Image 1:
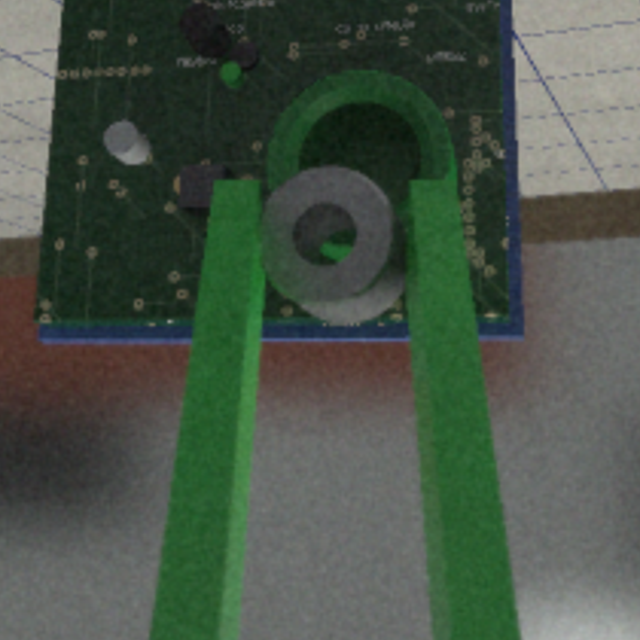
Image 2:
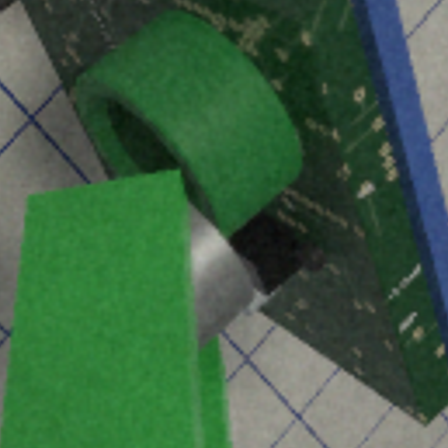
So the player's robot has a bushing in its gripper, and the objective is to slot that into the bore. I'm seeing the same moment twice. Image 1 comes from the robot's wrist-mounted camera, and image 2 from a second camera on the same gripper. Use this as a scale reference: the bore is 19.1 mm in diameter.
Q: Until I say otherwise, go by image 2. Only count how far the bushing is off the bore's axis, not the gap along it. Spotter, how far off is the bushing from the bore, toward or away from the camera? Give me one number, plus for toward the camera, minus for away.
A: +11.4 mm

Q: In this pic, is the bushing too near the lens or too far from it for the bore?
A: Too near

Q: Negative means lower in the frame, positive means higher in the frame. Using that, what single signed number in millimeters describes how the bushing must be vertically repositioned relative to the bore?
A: +12.0 mm
